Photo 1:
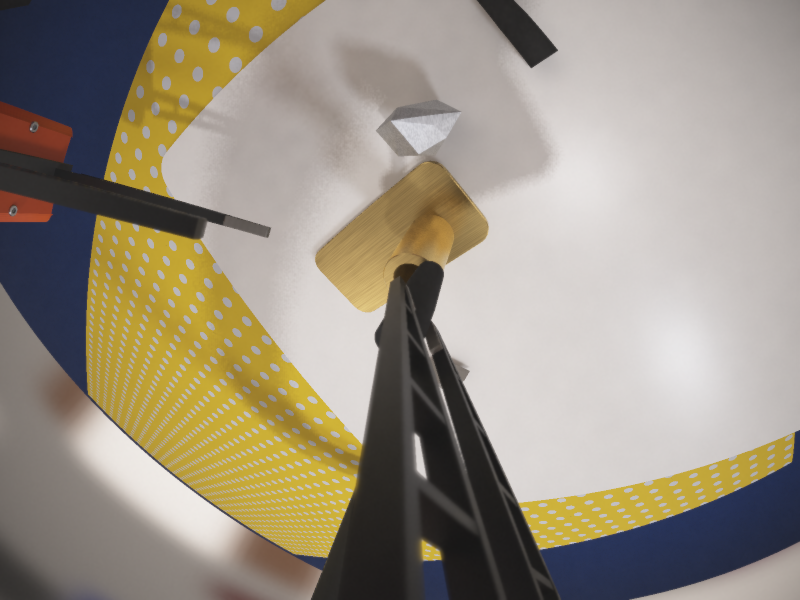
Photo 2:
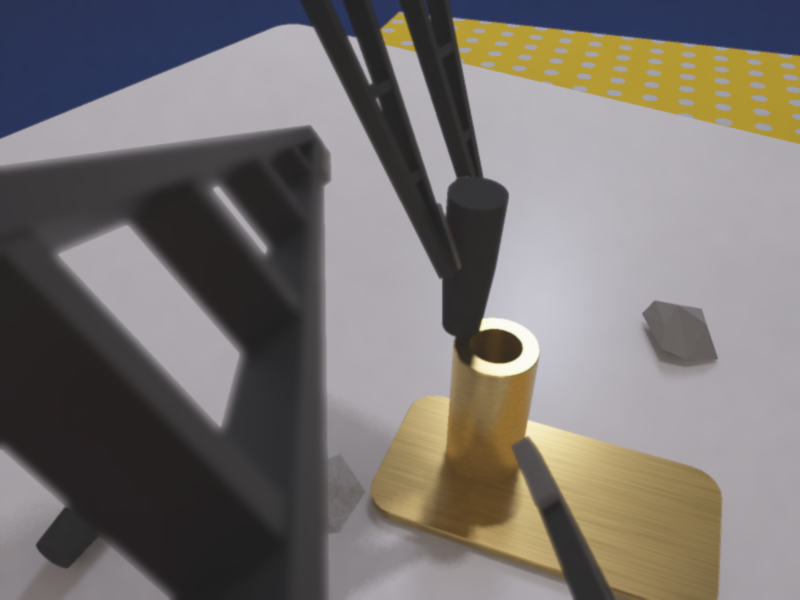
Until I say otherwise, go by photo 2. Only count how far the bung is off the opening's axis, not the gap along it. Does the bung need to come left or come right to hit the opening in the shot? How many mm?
Right, 10.3 mm
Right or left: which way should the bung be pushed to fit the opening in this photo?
It should be pushed to the right.
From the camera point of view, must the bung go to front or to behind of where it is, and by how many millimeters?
To front, 3.8 mm
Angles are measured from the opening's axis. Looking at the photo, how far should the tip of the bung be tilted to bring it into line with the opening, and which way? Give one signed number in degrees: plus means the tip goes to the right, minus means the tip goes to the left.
2.1°
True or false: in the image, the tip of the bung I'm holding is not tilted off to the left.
False
